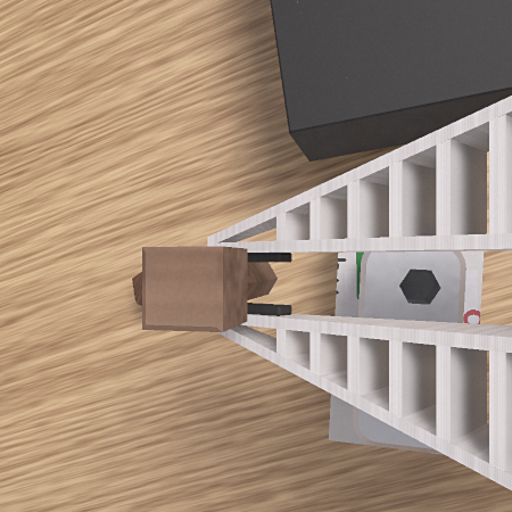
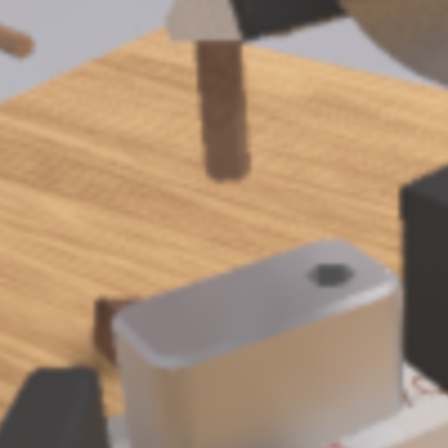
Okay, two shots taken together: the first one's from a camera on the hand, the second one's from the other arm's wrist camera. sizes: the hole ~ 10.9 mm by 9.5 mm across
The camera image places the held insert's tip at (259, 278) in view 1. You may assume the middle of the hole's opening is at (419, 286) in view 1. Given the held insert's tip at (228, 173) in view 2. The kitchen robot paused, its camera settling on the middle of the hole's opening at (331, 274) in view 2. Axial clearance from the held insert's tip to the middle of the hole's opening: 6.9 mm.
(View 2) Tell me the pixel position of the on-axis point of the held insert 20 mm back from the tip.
(221, 93)

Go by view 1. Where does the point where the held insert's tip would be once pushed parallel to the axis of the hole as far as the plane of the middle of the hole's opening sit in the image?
(263, 277)

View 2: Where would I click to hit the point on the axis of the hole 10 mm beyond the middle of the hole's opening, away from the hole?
(328, 232)

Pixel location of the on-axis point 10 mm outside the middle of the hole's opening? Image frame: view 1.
(422, 288)

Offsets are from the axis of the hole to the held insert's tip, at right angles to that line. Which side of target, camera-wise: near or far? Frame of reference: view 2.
Far.

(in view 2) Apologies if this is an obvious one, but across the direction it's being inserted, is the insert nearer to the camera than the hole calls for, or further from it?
further

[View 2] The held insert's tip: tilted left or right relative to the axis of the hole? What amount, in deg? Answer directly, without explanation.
0°

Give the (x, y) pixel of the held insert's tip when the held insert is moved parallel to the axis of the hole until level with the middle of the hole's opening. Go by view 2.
(230, 200)

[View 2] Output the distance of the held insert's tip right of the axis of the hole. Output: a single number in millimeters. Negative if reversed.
-21

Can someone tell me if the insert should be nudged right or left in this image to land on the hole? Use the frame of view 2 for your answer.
It should be nudged right.
